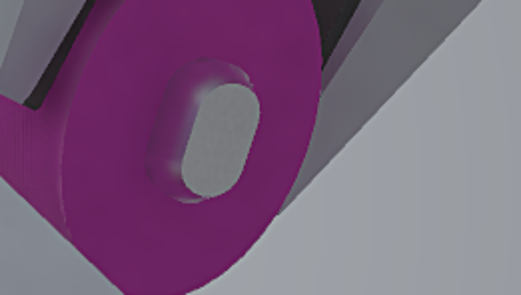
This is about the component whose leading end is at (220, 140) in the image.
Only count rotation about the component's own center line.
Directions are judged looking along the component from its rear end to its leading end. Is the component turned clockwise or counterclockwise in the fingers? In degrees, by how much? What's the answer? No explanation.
Clockwise, 13 deg

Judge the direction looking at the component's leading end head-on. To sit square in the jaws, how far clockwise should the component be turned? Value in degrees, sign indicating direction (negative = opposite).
13
